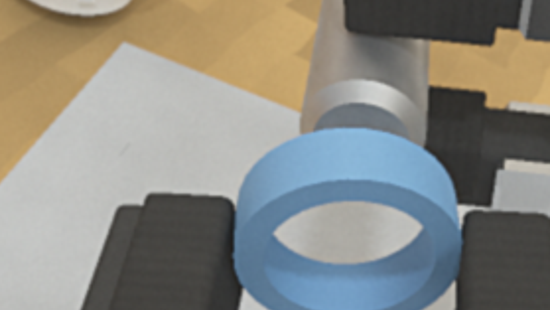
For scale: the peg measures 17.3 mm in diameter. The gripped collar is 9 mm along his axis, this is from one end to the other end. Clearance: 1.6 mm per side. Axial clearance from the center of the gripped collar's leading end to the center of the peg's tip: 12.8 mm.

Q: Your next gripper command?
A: Tilt the gripped collar's back end 7° left, pivoting on its leading end. Then slide it straight on.
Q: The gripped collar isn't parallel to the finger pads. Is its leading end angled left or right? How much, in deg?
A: 7° left
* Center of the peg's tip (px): (361, 142)
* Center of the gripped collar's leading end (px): (347, 210)
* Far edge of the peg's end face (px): (357, 177)
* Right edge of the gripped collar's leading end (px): (453, 214)
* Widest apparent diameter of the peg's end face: 99 px
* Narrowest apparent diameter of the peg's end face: 75 px
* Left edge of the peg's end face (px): (312, 135)
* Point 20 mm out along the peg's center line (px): (348, 253)
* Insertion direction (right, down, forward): [0.03, -0.79, 0.62]
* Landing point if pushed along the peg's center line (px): (355, 142)
